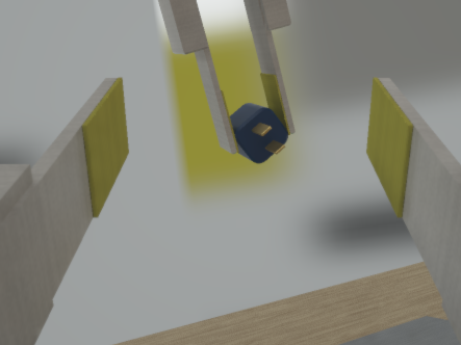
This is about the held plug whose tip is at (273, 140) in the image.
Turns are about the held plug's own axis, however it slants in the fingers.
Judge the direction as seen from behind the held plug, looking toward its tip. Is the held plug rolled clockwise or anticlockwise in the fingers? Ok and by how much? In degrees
Clockwise, 23.1°
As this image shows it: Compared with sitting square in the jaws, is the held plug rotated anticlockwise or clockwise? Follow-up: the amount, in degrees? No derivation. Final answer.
Anticlockwise, 23.1°
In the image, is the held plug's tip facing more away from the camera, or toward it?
Toward
